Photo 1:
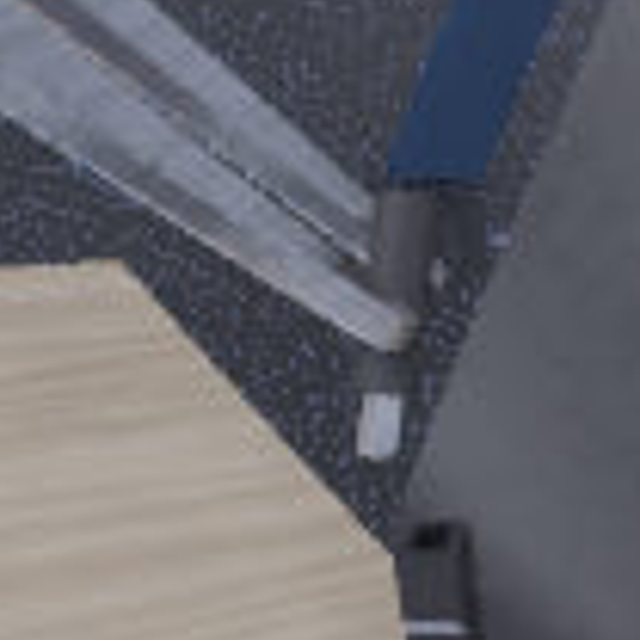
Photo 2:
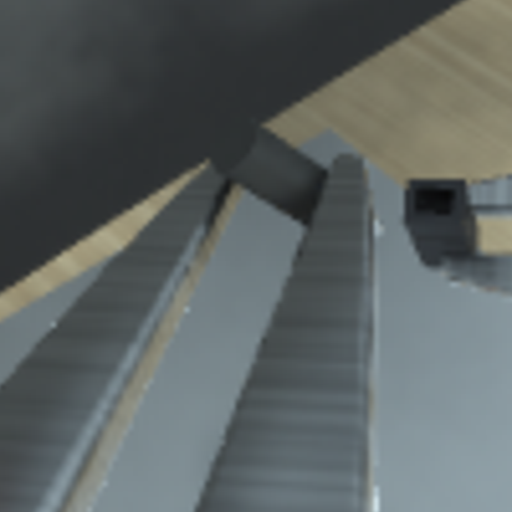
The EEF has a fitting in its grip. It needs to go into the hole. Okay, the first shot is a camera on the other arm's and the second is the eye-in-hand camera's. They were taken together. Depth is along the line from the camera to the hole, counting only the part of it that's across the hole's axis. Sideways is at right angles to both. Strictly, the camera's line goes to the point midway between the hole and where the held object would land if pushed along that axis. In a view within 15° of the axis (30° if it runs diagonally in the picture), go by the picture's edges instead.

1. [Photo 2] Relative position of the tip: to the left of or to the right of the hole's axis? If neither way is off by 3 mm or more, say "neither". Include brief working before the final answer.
Tip at [370, 233], hole at [434, 200]
Gap along the axis ≈ 5.6 mm
Pushed straight in, it lands at [377, 245]
Its miss has a component of 69.8 px to the left
Scale that way ≈ 7.31 px/mm
Offset = 69.8 / 7.31 = 9.5 mm
=> Left

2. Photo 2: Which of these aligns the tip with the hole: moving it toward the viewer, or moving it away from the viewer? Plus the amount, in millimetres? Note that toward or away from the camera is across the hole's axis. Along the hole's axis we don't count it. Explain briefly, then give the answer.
Photo 2: tip at [370, 233], hole at [434, 200]
Photo 1: tip at [376, 457], hole at [432, 537]
Let g be the gap along the axis, d the offset away from photo 2's camera, and s the offset to the right in photo 2
s ≈ -9.5 mm
In photo 2 it looks -1.2 mm out along the axis: 0.35 g + 0.93 d + 0.07 s = -1.2
In photo 1 it looks 8.9 mm out along the axis: 0.89 g + 0.1 d - 0.44 s = 8.9
Solving: g = 5.6 mm, d = -2.7 mm
=> Away, 2.7 mm

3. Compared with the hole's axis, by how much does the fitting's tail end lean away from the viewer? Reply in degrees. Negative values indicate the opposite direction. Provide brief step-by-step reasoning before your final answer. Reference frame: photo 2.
Tip at [370, 233]
20 mm back along its center line: [272, 169]
If it were straight, that would be at [342, 181]
The difference has a component of 47.9 px away from the viewer
At about 7.69 px/mm, that's 47.9 / 7.69 = 6.2 mm
Its tail end leans asin(6.2 / 20) = 18° that way, so its tip points toward the viewer
=> +18

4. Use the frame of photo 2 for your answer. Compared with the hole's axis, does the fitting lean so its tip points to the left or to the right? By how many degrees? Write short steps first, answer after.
Tip at [370, 233]
20 mm back along its center line: [272, 169]
If it were straight, that would be at [342, 181]
The difference has a component of 62.2 px to the left
At about 8.33 px/mm, that's 62.2 / 8.33 = 7.5 mm
Its tail end leans asin(7.5 / 20) = 22° that way, so its tip points to the right
=> Right, 22°
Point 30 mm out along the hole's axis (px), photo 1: [399, 245]
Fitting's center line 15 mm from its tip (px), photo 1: [393, 312]
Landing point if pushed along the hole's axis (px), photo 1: [383, 505]
